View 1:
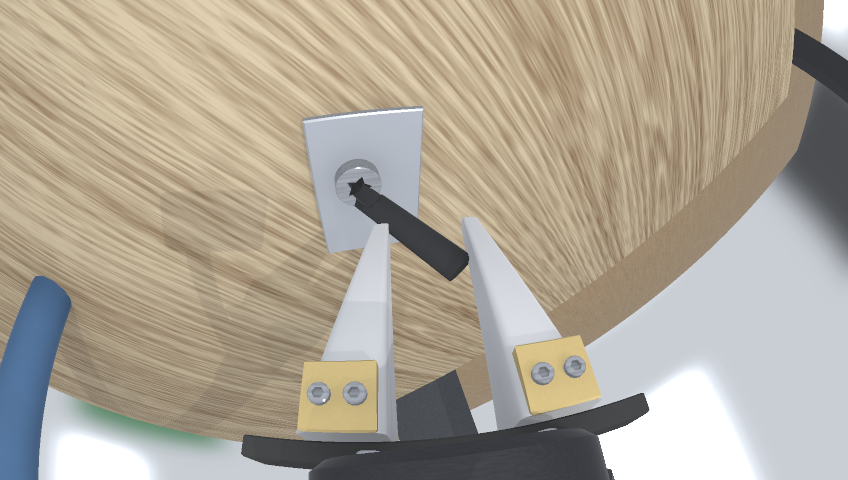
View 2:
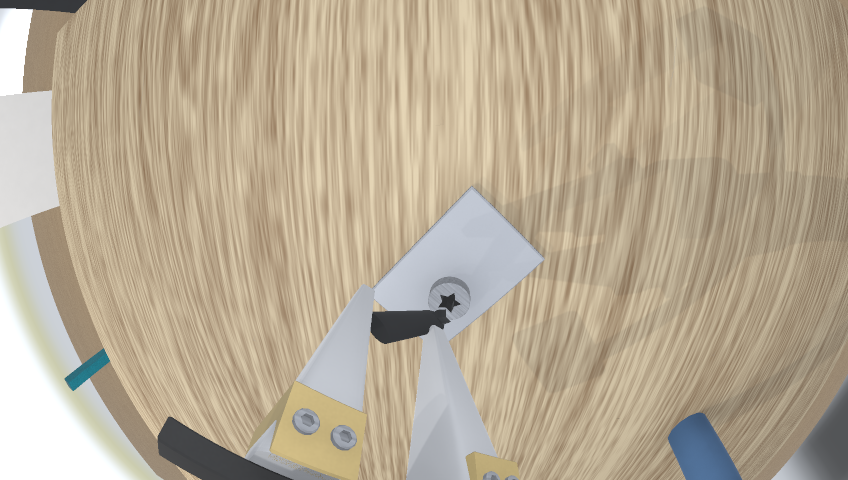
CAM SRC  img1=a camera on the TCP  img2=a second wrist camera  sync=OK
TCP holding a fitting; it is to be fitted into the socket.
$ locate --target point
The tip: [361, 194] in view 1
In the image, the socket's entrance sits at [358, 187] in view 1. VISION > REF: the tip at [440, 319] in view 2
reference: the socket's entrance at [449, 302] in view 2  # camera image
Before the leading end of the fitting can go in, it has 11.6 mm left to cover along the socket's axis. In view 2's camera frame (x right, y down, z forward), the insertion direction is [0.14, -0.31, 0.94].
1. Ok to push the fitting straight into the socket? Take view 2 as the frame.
Not yet. Tilt the fitting's tail end 23 deg right and 25 deg away from the camera, pivoting on its tip. Twist it 4 deg clockwise, as seen from its tail end. Shift the fitting 3 mm right and 3 mm toward the camera. Then push it straight in.
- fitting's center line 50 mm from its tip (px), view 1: [454, 263]
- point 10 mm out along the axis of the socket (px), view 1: [361, 200]
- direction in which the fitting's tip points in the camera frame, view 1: [-0.74, -0.55, 0.39]
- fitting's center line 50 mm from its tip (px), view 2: [382, 326]
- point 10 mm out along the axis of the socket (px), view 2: [447, 312]
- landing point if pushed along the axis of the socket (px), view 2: [442, 307]
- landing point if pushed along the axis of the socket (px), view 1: [358, 179]
